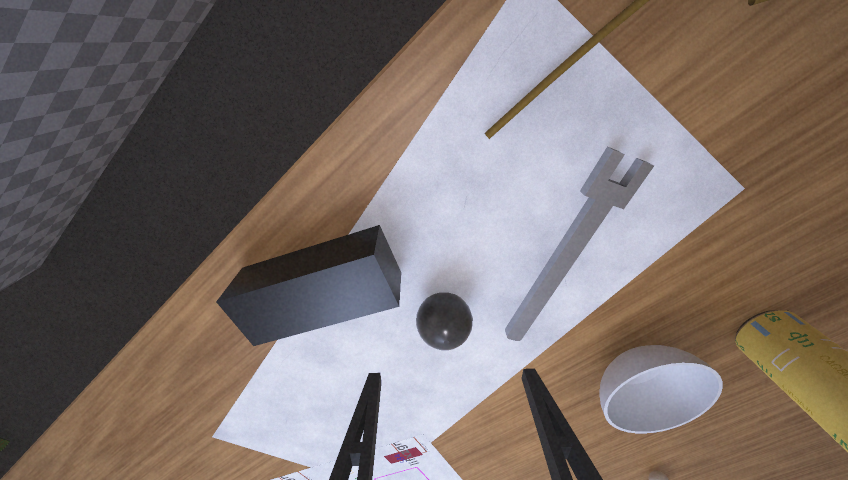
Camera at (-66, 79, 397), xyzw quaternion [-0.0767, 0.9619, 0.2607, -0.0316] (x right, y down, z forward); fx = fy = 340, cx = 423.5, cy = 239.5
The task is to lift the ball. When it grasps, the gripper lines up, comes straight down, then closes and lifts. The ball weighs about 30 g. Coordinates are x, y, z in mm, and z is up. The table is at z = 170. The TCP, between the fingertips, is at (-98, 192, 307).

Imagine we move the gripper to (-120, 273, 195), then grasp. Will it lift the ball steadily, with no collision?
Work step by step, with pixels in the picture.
Open fingertips: (410, 327) and (481, 325)
Their height above the table: 25 mm
Way in: clear.
The fingers overlap it by 20 mm from their tips.
Width at the pads: 44 mm
Once gripped, the pads press on it about 10° from head-on.
Weight: about 30 g
Center of mass: (444, 320), 4 mm horizontally from the middle of where it's gripped
The pads can hold that.
Answer: Yes.

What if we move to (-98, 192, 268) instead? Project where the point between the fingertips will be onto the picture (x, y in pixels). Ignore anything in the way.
(444, 309)

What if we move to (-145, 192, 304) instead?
(560, 380)

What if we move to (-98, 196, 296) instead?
(447, 361)

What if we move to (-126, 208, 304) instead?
(506, 399)

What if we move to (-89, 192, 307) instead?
(431, 373)

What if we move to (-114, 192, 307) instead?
(490, 378)
